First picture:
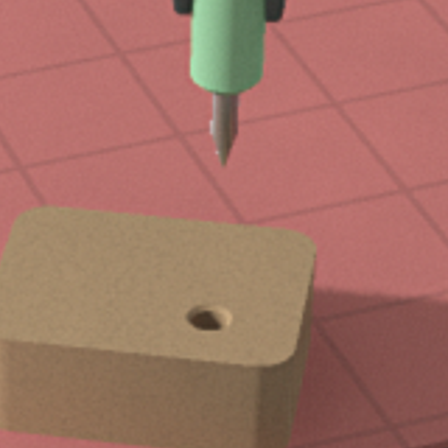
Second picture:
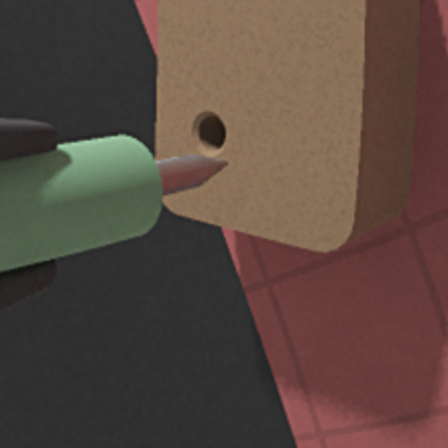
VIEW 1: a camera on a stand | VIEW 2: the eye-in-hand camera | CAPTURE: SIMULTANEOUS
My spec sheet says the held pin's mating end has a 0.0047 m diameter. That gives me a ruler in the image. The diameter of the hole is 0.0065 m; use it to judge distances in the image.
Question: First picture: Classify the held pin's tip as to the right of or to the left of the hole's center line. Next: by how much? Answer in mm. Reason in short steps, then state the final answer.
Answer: Leading end at [223, 165], hole at [209, 317]
Gap along the axis ≈ 20.0 mm
Pushed straight in, it lands at [219, 255]
Its miss has a component of 8.0 px right
Scale that way ≈ 5.45 px/mm
Offset = 8.0 / 5.45 = 1.5 mm
So: Right, 1.5 mm
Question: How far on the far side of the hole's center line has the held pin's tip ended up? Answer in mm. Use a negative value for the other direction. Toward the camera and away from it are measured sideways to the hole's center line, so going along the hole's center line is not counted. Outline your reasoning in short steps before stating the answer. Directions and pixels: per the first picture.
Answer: The first picture: leading end at [223, 165], hole at [209, 317]
The second picture: leading end at [225, 163], hole at [208, 134]
Let g be the gap along the axis, d the offset away from the first picture's camera, and s the offset to the right in the first picture
s ≈ 1.5 mm
In the first picture it looks 27.8 mm out along the axis: 0.81 g + 0.59 d = 27.8
In the second picture it looks -1.7 mm out along the axis: 0.65 g - 0.75 d + 0.12 s = -1.7
Solving: g = 19.9 mm, d = 19.8 mm
So: 19.8
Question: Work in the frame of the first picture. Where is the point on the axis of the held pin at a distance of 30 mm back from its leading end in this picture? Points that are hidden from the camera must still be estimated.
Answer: [228, 23]
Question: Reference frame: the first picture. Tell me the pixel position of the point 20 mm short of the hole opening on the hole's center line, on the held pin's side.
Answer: [212, 226]
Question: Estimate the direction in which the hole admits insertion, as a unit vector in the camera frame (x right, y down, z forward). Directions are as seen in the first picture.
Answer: [0.04, 0.77, 0.63]
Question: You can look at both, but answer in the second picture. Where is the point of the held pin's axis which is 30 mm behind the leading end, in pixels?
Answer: [61, 199]
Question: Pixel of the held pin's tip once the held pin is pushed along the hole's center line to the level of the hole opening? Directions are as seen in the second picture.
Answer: [301, 143]
